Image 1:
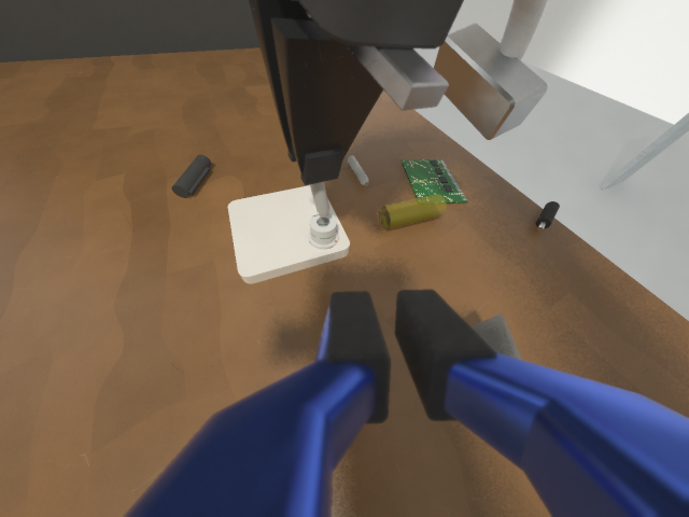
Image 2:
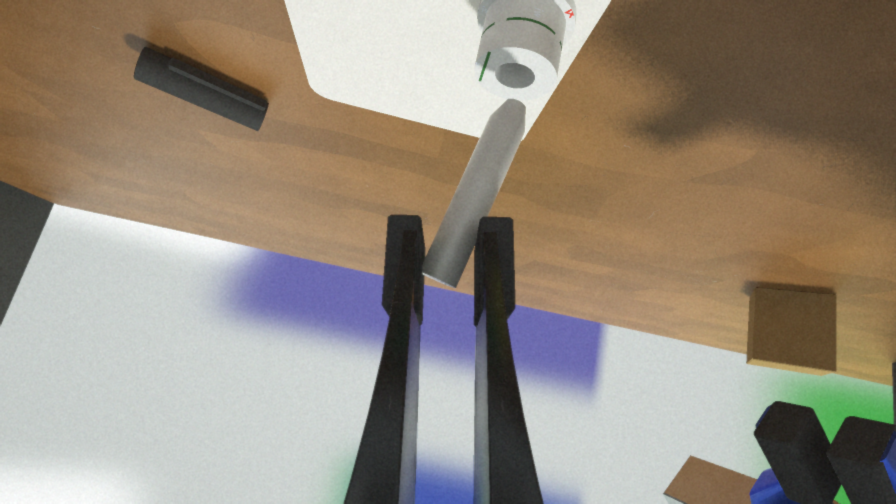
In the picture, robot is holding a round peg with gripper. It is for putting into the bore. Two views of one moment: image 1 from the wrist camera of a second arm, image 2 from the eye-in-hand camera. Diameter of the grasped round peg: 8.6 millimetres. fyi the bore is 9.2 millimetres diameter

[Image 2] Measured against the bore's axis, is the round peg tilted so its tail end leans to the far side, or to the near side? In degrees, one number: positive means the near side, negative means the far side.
-5.6
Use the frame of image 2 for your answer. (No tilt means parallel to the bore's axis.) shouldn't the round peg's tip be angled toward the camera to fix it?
no
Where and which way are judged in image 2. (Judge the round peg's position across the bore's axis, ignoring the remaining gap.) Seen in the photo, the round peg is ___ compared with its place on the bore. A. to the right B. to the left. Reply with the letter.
A
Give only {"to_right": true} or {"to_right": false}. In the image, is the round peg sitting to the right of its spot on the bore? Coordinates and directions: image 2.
{"to_right": true}
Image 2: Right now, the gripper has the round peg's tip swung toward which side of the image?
Right
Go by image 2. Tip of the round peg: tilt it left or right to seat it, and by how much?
Left by 12.4°
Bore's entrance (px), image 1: [323, 221]
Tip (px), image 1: [324, 215]
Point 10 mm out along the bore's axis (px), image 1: [322, 211]
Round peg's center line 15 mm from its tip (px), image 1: [319, 195]
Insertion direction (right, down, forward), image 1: [-0.06, 0.56, 0.83]
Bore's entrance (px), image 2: [514, 76]
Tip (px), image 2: [515, 104]
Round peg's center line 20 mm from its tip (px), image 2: [480, 184]
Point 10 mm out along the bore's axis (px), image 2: [507, 114]
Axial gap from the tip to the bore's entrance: 0.0074 m
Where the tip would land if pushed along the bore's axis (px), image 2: [521, 76]
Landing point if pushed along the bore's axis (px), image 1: [324, 223]
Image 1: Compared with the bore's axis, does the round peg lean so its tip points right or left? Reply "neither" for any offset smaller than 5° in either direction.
Right
